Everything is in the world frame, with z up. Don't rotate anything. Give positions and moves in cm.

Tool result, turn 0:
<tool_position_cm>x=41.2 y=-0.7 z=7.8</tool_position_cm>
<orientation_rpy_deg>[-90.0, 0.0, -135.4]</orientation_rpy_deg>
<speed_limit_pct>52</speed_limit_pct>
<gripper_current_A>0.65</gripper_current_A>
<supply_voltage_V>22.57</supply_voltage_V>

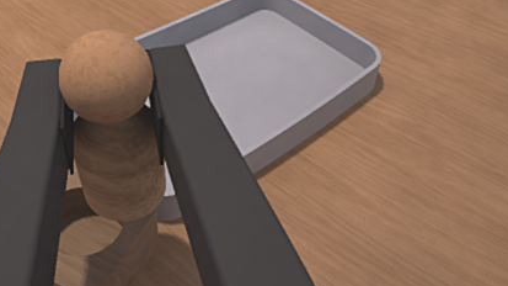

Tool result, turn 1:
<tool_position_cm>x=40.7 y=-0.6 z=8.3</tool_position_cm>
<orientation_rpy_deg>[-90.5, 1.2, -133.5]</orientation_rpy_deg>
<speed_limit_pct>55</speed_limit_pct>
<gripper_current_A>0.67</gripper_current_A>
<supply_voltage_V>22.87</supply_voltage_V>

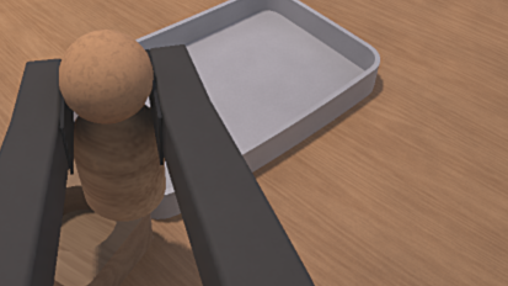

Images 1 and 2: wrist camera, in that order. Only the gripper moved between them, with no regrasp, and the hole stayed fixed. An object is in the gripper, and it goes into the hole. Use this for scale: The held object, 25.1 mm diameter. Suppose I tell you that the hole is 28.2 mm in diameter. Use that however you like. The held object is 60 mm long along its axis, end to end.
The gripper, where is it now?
x=40.7 y=-0.6 z=8.3
